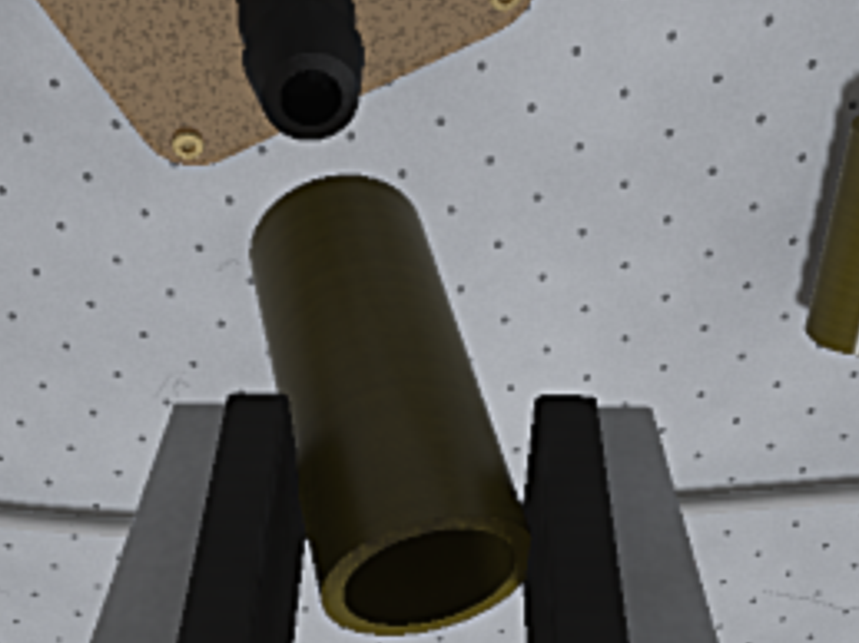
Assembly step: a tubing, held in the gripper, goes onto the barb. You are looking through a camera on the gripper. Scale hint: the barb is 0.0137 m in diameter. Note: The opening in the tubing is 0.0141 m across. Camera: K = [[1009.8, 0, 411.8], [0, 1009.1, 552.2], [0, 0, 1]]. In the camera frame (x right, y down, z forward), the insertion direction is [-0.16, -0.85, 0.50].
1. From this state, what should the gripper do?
Tilt the tubing's back end 4 deg to the left, pivoting on its leading end. Shift the tubing 1.9 mm nearer to the camera. Then push it straight on.
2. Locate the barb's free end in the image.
(311, 98)
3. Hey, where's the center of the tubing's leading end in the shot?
(337, 248)
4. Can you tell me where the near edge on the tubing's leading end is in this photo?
(323, 174)
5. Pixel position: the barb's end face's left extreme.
(262, 107)
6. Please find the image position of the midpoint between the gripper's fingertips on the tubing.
(412, 466)
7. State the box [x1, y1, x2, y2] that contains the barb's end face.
[261, 52, 360, 141]
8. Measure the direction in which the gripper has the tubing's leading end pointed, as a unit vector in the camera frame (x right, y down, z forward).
[-0.23, -0.82, 0.52]
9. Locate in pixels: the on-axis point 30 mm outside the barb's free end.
(347, 299)
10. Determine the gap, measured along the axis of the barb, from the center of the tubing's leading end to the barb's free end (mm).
21.0
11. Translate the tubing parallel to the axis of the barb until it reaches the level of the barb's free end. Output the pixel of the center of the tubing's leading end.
(312, 114)
